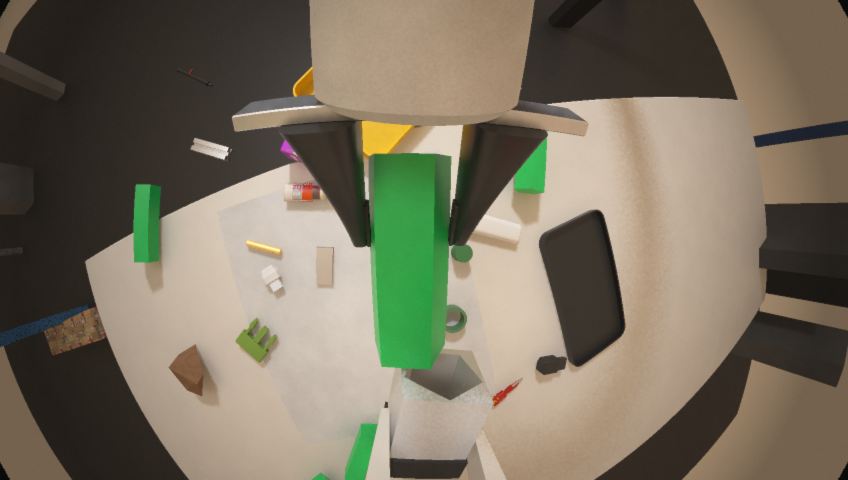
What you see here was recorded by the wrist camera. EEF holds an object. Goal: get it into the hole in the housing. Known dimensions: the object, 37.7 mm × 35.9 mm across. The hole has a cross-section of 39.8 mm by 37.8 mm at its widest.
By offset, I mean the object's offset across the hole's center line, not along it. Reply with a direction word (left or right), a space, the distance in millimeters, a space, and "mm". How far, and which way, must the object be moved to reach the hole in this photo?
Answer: right 20 mm

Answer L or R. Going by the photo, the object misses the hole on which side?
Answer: L

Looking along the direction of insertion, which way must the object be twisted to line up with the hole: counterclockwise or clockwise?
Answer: clockwise

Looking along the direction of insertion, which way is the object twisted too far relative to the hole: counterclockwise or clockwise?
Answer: counterclockwise

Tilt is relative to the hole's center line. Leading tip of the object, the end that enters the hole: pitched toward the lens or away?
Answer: Away

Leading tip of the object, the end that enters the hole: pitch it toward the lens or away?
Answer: Toward the lens

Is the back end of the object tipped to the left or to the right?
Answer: left

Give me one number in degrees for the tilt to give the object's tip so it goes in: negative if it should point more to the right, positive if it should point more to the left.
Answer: +11°

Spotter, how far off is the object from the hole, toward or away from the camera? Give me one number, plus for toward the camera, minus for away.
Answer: -7 mm

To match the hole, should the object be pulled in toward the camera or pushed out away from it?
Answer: Pulled in
